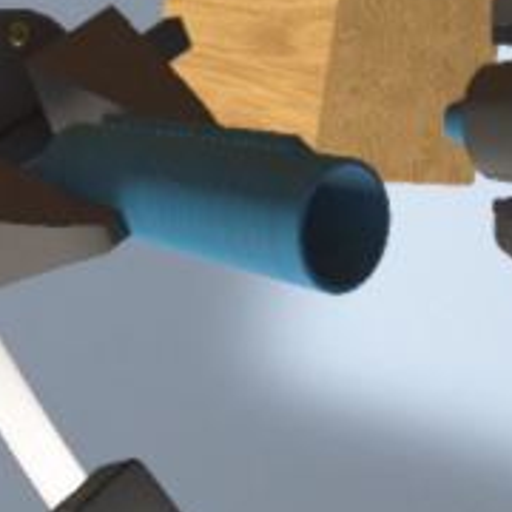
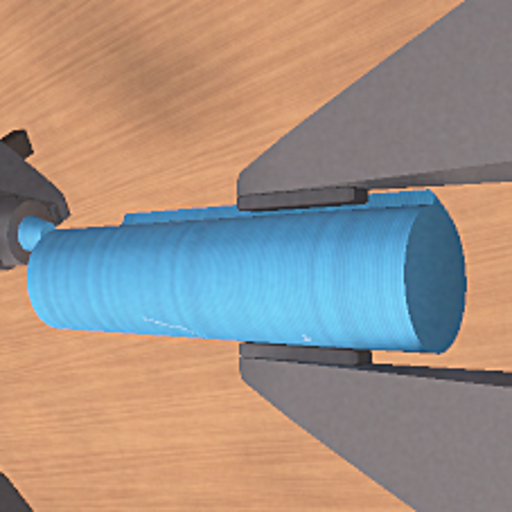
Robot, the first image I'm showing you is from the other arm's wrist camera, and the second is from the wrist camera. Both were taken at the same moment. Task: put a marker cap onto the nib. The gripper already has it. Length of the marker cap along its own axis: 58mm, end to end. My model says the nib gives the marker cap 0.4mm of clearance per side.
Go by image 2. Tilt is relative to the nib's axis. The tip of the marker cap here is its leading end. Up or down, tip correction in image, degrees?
Up 5°

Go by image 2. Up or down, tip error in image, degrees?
Down 5°

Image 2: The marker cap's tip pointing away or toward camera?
toward

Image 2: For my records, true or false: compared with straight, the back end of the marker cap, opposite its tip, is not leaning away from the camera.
False

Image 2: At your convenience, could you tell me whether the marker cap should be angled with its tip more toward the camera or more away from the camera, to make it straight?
Away

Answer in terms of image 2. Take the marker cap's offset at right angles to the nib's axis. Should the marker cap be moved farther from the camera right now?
Yes

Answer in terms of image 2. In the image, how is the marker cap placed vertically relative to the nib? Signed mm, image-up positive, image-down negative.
-8.9 mm
